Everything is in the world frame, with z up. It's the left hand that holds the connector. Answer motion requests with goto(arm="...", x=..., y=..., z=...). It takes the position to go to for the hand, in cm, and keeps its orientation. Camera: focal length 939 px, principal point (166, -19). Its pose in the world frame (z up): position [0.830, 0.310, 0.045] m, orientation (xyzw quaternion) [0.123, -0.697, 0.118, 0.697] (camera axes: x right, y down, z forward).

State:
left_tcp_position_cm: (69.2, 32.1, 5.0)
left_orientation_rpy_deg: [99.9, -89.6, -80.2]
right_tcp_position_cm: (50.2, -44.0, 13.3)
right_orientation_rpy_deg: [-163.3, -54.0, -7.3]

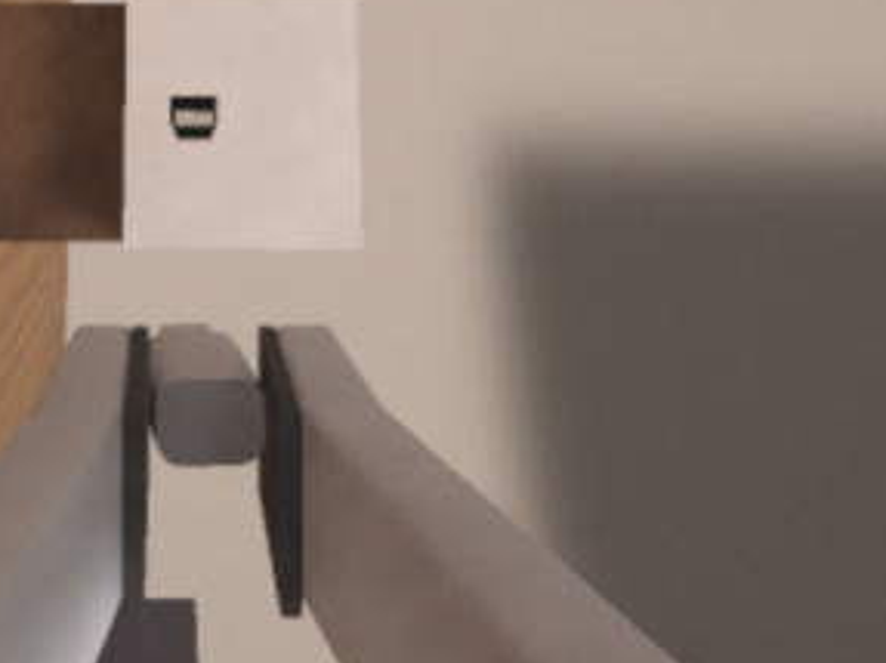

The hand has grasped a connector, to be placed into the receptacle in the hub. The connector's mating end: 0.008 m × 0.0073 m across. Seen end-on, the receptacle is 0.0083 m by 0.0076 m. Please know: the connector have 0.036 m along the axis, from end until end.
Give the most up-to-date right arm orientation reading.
[-163.3, -54.0, -7.3]
